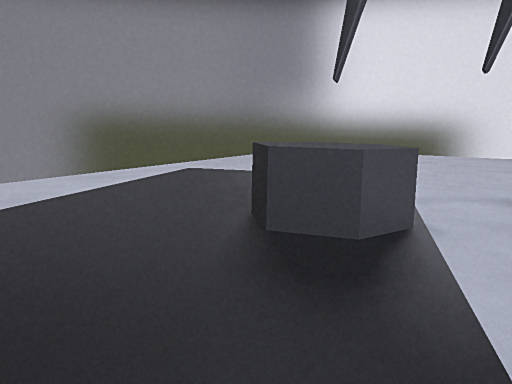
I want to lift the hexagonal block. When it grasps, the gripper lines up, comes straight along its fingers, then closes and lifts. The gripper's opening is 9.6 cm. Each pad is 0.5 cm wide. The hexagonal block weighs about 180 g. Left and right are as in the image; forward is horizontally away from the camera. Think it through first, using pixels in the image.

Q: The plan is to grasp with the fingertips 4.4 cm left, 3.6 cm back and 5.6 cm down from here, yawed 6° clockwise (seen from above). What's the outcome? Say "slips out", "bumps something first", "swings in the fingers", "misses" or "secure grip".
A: Open fingertips: (276, 167) and (408, 185)
Their height above the table: 2.4 cm
Way in: clear.
The fingers overlap it by 1.9 cm from their tips.
Width at the pads: 7.6 cm
Once gripped, the pads press on it head-on.
Weight: about 180 g
Center of mass: (329, 182)
The pads can hold that.
Answer: secure grip
